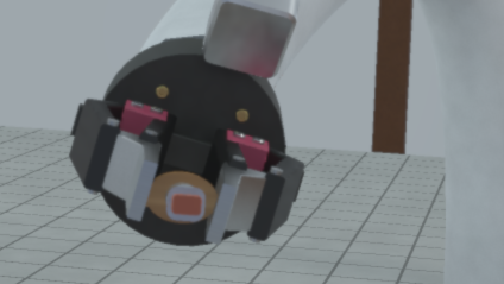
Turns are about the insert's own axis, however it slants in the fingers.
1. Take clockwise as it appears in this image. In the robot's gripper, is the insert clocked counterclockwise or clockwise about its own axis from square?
Counterclockwise
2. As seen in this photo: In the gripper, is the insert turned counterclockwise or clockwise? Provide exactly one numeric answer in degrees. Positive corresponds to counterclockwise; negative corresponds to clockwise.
12.3
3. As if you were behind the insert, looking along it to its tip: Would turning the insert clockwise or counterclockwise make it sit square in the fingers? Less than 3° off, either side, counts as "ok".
Counterclockwise
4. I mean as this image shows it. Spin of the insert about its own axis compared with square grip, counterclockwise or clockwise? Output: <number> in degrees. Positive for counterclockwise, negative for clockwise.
12.3
